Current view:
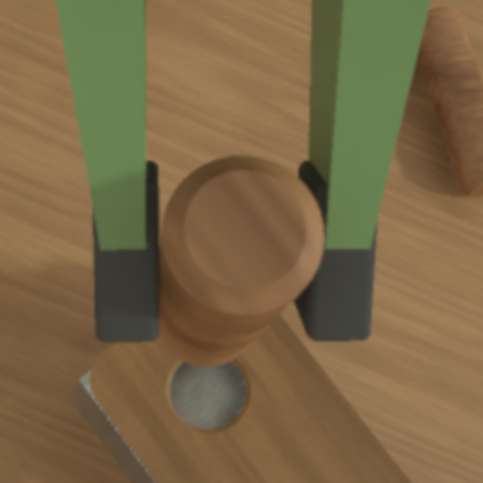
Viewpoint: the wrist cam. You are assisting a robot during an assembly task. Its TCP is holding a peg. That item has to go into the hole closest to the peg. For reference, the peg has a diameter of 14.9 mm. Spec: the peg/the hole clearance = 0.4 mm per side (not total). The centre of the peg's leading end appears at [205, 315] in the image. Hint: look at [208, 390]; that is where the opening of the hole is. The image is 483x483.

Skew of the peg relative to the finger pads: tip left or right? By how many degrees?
1° left
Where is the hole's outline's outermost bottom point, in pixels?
[208, 428]
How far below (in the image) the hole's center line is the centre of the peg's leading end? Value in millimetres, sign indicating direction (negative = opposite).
-4.5
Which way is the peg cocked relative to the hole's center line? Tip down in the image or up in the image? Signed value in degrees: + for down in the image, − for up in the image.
-1
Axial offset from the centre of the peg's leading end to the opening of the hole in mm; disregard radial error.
Unclear when looking along the axis: probably 57 to 79 mm. A look from the side would help.
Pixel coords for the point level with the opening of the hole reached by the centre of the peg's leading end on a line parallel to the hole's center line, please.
[190, 368]
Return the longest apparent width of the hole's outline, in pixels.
77
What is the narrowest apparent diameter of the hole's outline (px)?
75
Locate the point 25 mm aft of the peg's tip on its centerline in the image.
[219, 286]
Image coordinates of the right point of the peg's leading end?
[243, 316]
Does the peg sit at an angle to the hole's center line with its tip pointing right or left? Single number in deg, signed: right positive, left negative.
-1
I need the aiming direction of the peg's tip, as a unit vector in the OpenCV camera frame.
[-0.03, 0.20, 0.98]
